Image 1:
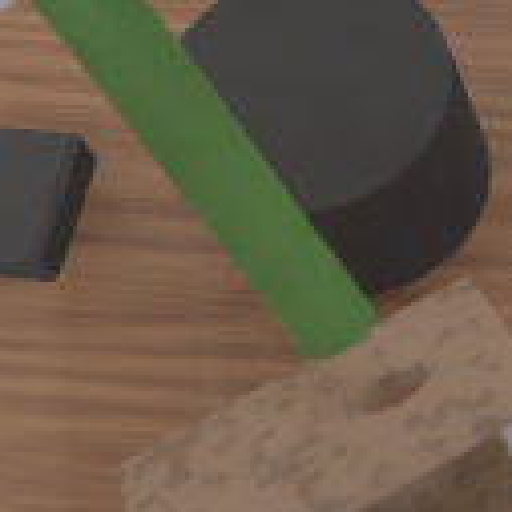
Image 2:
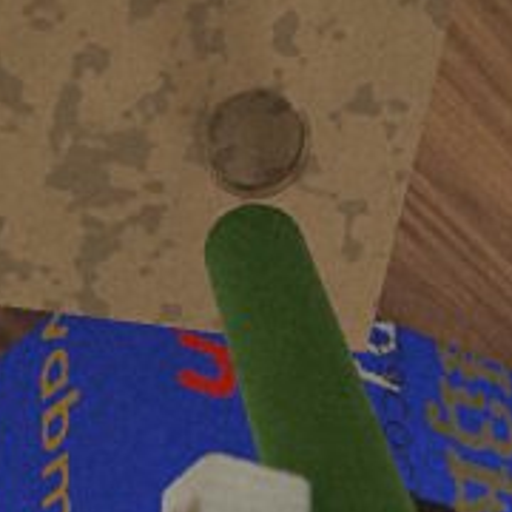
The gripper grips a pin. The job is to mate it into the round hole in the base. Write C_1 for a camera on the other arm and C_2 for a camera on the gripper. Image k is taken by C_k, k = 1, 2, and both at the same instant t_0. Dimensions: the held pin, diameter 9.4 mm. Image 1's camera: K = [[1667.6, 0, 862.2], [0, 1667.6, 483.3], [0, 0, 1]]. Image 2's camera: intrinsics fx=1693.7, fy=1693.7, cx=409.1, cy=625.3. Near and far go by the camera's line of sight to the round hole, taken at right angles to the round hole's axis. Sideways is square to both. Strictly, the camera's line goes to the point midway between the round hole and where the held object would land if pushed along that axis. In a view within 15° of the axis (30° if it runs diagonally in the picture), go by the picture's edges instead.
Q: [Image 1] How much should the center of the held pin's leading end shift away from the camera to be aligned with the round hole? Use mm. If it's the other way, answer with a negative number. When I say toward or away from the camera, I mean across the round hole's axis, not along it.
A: 6.8
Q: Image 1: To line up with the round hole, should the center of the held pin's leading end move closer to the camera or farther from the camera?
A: farther
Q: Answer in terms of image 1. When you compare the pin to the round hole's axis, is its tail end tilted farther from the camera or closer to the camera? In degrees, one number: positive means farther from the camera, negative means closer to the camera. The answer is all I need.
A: -3
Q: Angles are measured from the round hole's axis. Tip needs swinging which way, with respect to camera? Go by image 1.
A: Toward the camera.
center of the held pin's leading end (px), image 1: [340, 333]
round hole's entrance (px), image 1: [390, 386]
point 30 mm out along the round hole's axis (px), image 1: [262, 181]
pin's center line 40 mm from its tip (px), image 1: [121, 41]
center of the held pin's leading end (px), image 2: [255, 252]
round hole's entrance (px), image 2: [256, 143]
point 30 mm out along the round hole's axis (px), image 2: [335, 251]
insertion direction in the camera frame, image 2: [-0.29, -0.53, 0.80]
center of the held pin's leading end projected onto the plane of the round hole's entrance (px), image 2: [228, 209]
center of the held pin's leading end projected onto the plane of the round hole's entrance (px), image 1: [390, 414]
